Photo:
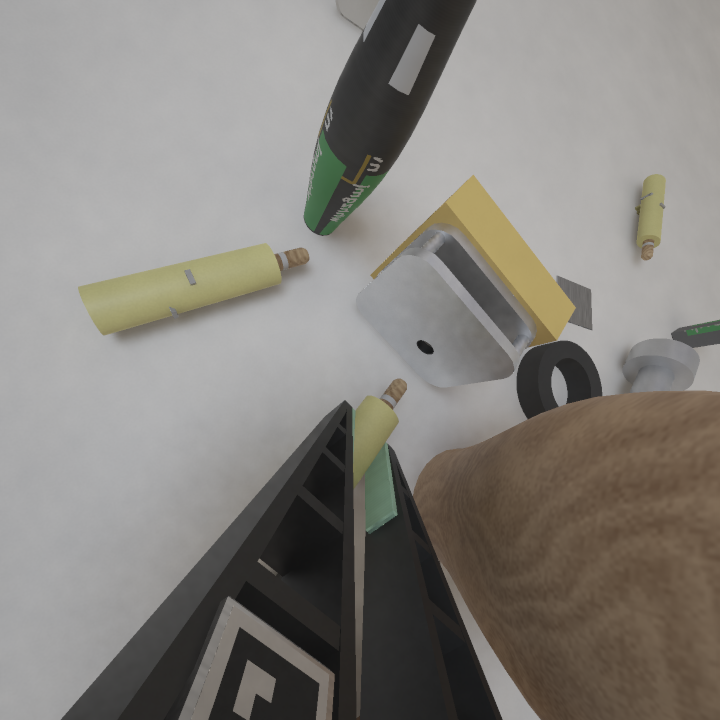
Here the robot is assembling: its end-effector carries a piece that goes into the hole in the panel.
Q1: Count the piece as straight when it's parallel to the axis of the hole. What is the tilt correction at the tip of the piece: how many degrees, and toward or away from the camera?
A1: 6° toward the camera

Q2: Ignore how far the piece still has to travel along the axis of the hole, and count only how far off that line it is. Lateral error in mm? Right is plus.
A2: 1.5 mm

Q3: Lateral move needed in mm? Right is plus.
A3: -1.5 mm

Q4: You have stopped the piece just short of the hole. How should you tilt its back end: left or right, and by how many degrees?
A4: Left, 2°

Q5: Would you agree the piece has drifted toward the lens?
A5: No

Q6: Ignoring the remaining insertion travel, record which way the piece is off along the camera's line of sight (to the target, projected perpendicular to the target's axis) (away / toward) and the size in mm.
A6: Away, 2.6 mm
